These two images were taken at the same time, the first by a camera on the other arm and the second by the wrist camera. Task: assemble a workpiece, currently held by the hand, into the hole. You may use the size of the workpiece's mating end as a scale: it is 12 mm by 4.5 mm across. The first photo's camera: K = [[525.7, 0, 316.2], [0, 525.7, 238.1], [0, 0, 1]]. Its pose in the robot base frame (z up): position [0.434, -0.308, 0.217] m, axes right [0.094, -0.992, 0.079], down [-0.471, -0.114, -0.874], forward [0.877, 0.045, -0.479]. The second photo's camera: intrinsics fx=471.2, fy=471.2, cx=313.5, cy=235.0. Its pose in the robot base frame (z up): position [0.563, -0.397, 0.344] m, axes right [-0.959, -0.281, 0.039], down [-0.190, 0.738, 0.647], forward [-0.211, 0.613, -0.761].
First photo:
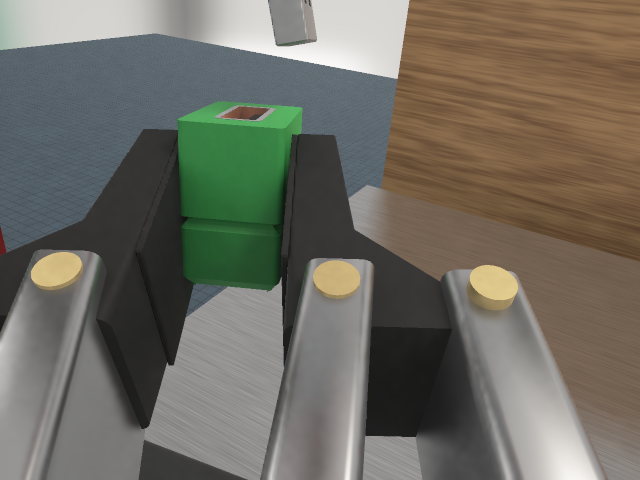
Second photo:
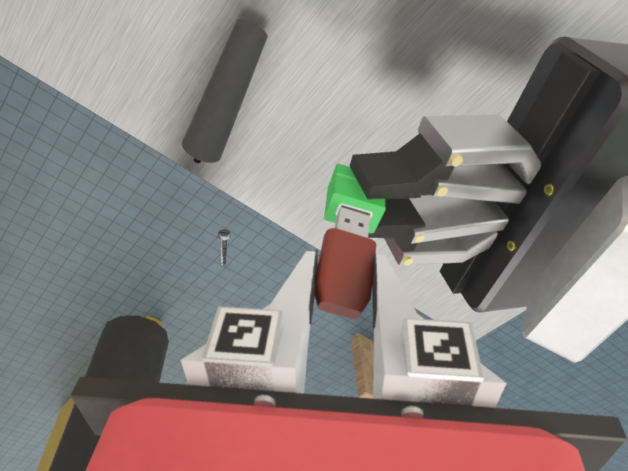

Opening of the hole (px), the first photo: (247, 113)
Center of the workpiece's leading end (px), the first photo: (298, 43)
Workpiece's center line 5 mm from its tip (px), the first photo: (292, 6)
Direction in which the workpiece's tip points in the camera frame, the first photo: [0.16, 0.93, 0.33]
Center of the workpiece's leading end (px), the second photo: (353, 214)
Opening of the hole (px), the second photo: (354, 213)
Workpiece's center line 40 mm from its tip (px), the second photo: (339, 307)
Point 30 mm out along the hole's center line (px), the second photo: (352, 265)
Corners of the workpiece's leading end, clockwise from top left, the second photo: (340, 206), (370, 215), (366, 222), (336, 213)
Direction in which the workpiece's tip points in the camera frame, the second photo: [0.16, -0.78, 0.60]
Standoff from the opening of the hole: 0.010 m
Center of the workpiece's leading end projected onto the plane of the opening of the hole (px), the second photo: (354, 199)
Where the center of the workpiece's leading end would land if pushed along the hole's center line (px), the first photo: (294, 114)
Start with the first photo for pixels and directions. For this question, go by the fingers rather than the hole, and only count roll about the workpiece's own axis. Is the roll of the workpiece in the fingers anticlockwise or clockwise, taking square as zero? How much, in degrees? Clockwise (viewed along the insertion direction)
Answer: Clockwise, 17.0 deg
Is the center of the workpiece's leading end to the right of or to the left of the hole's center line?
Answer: Right
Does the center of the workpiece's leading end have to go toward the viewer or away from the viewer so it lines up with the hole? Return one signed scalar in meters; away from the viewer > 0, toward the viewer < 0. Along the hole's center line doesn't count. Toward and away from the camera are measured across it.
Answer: -0.001
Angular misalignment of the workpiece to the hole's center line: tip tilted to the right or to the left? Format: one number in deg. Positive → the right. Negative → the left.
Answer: +12.7
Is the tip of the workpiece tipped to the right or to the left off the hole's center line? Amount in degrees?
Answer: Right, 12.7 deg
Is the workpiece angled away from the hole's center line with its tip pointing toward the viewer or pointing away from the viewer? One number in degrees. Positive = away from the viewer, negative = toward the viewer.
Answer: -3.0
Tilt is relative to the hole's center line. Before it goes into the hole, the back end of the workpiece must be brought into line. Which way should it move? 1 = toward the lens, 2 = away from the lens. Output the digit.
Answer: 1
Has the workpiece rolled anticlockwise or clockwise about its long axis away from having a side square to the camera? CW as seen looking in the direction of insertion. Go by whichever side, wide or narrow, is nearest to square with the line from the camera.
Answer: Clockwise
